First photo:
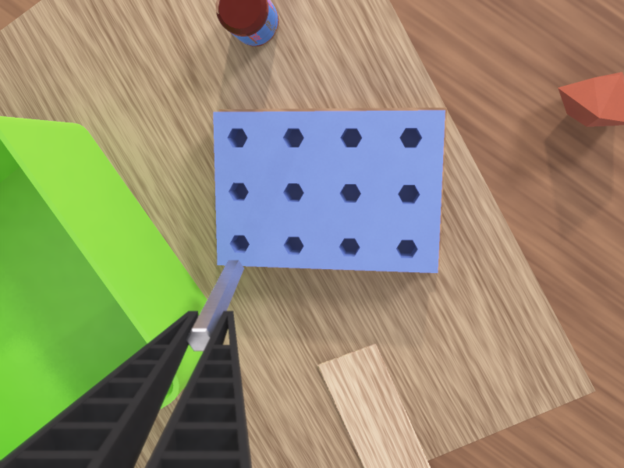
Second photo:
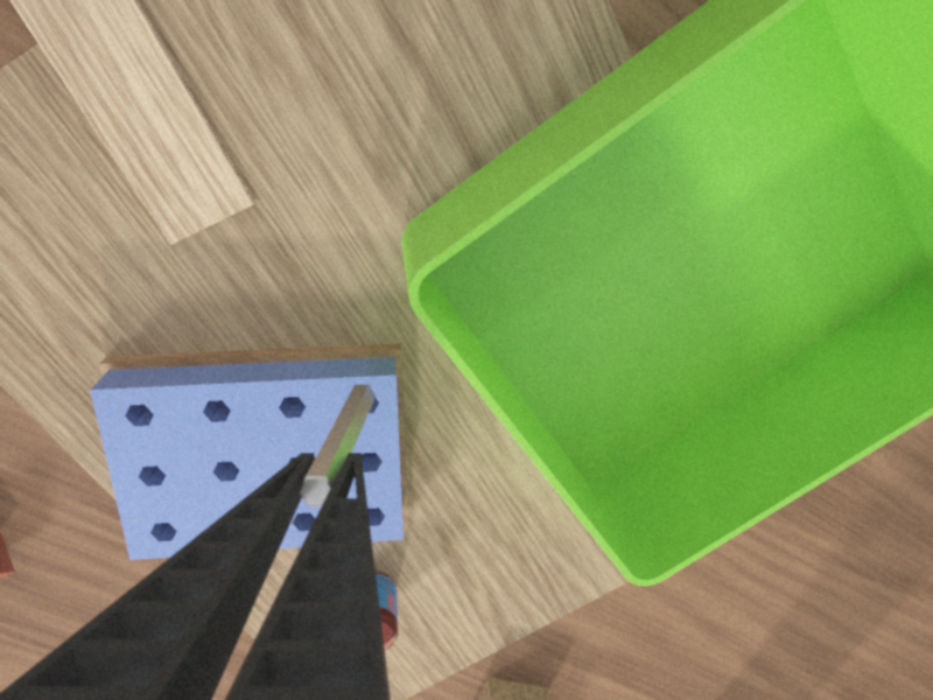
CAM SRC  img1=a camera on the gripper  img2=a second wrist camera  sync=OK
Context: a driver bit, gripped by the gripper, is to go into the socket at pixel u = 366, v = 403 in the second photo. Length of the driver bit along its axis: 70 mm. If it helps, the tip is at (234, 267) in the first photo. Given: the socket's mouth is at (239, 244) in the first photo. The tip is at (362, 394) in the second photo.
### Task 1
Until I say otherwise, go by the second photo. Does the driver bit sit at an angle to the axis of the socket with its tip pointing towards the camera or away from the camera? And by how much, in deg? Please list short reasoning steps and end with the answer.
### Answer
Tip at (362, 394)
50 mm back along its center line: (333, 457)
If it were straight, that would be at (358, 475)
The difference has a component of 16.1 px towards the camera
At about 3.15 px/mm, that's 16.1 / 3.15 = 5.1 mm
Its back end leans asin(5.1 / 50) = 6° that way, so its tip points away from the camera
Final answer: 6 degrees away
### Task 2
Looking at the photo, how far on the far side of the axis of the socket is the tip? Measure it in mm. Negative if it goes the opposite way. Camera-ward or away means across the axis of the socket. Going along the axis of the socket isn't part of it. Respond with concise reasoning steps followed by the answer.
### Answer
The second photo: tip at (362, 394), socket at (366, 403)
The first photo: tip at (234, 267), socket at (239, 244)
Let g be the gap along the axis, d the offset away from the second photo's camera, and s the offset to the right in the second photo
s ≈ -1.4 mm
In the second photo it looks -2.9 mm out along the axis: 0.45 g + 0.89 d + 0.01 s = -2.9
In the first photo it looks 8.0 mm out along the axis: 0.33 g - 0.59 d + 0.74 s = 8.0
Solving: g = 11.3 mm, d = -9.0 mm
Final answer: -9.0
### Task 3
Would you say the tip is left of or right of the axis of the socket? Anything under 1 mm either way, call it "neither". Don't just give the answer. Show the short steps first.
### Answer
Tip at (362, 394), socket at (366, 403)
Gap along the axis ≈ 11.3 mm
Pushed straight in, it lands at (363, 380)
Its miss has a component of 3.8 px left
Scale that way ≈ 2.8 px/mm
Offset = 3.8 / 2.8 = 1.4 mm
Final answer: left
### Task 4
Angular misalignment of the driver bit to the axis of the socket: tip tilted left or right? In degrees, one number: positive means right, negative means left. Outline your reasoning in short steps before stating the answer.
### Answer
Tip at (362, 394)
50 mm back along its center line: (333, 457)
If it were straight, that would be at (358, 475)
The difference has a component of 26.0 px left
At about 3.71 px/mm, that's 26.0 / 3.71 = 7.0 mm
Its back end leans asin(7.0 / 50) = 8° that way, so its tip points right
Final answer: 8
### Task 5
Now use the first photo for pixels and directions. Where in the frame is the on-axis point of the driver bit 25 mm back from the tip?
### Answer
(224, 288)
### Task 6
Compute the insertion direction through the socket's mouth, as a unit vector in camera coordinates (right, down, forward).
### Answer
[0.14, -0.16, 0.98]
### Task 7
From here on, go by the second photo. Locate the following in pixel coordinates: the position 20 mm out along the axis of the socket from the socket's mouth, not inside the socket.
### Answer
(365, 430)
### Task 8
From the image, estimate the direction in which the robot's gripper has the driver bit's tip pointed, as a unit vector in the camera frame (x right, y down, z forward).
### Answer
[0.01, -0.27, 0.96]
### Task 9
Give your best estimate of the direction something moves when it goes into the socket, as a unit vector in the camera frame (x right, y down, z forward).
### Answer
[-0.12, -0.38, 0.92]
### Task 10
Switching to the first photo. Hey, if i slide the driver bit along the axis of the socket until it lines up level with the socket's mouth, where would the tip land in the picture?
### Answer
(241, 262)
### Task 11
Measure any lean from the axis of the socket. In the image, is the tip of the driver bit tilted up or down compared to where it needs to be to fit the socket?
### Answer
up
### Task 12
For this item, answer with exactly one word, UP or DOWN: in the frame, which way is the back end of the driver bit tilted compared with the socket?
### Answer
DOWN
